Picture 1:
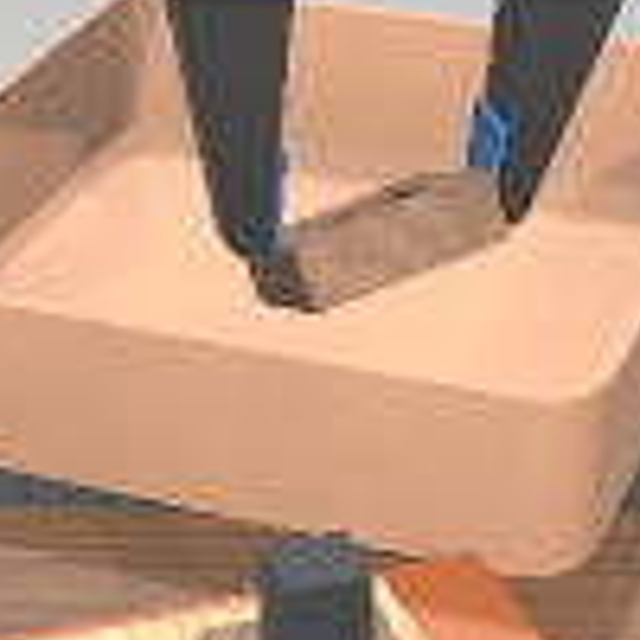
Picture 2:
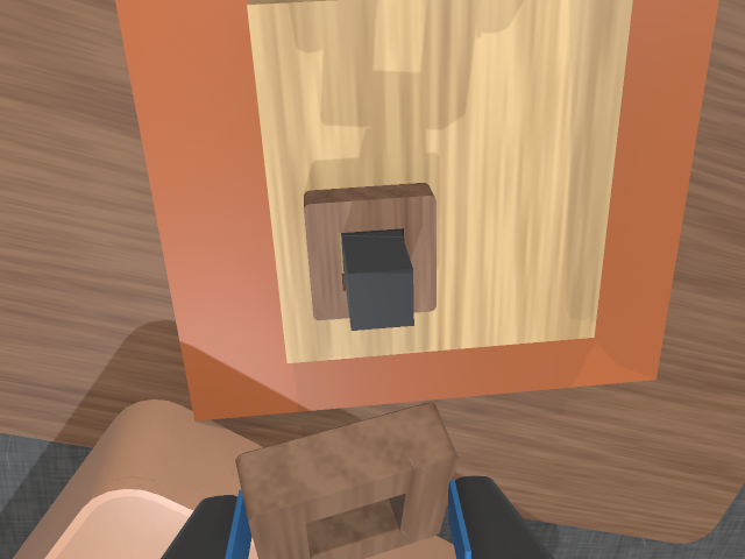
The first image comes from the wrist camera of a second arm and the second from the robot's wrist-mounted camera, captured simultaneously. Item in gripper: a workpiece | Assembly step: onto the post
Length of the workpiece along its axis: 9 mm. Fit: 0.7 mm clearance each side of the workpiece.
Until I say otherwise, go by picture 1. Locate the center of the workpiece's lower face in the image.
(381, 272)
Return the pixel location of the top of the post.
(316, 560)
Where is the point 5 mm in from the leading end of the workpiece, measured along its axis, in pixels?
(370, 238)
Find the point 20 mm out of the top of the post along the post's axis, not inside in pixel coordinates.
(318, 445)
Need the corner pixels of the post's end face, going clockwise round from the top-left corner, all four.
(260, 544), (344, 529), (374, 576), (288, 593)
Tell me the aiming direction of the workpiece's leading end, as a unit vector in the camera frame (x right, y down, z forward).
[0.34, 0.90, 0.26]
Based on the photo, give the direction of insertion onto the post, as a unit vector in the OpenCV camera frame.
[0.04, 0.80, 0.59]
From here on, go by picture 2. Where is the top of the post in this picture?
(381, 300)
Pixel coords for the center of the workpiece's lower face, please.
(338, 471)
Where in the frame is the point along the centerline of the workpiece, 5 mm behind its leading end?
(348, 500)
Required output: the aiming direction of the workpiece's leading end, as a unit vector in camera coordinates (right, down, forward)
[-0.31, -0.73, 0.61]
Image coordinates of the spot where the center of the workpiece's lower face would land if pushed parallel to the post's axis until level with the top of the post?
(329, 334)
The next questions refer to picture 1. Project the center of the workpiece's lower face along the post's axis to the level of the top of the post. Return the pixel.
(372, 523)
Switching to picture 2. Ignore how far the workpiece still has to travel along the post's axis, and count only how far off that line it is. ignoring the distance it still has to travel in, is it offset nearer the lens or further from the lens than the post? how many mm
further from the lens, 6.2 mm
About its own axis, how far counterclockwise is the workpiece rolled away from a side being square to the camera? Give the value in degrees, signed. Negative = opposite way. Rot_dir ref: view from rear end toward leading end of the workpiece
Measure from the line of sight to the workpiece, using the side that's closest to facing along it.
-6.9
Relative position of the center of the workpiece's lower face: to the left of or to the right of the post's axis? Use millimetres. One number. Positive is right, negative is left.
-11.8
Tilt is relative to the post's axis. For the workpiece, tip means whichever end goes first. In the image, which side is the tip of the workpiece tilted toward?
Left
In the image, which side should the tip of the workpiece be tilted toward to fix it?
Right
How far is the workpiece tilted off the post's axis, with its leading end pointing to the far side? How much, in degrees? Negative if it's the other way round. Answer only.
-24.7
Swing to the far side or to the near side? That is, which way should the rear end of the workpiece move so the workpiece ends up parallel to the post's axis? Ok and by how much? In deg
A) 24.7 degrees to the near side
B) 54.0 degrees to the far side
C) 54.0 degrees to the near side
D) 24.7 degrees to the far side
A
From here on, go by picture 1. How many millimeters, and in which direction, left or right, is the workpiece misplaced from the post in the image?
8.2 mm, right
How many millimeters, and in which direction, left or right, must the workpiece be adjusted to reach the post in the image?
8.2 mm, left
